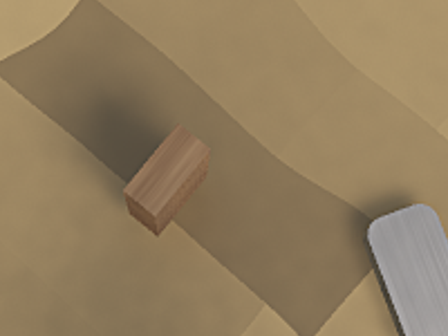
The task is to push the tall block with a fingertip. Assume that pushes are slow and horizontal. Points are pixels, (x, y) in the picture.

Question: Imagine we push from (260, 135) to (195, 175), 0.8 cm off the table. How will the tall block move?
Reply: It slides along with almost no turn.
